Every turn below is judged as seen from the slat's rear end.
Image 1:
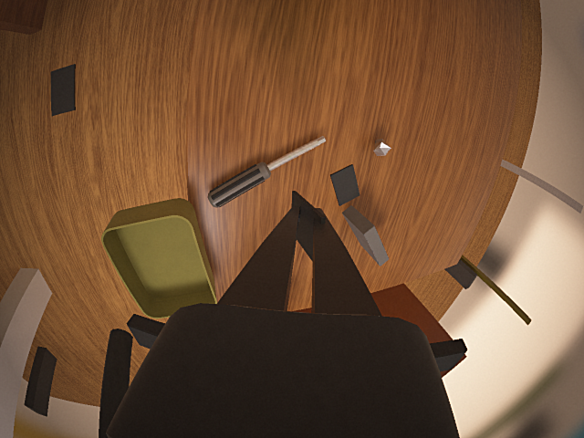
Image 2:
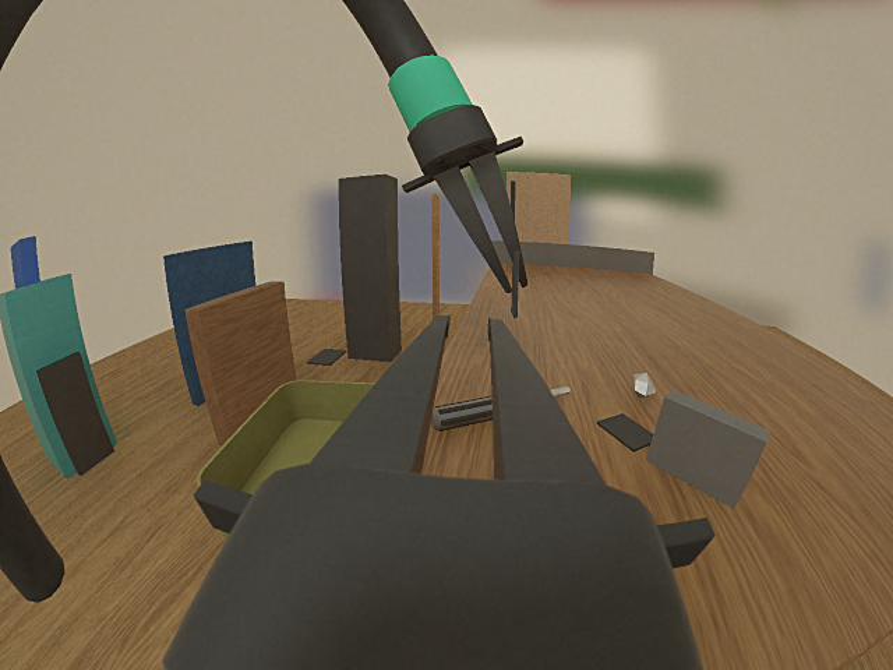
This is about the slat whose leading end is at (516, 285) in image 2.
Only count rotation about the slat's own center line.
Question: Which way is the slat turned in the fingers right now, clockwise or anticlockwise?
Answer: anticlockwise

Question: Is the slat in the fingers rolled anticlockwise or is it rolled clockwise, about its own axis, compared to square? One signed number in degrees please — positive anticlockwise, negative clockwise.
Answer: 24
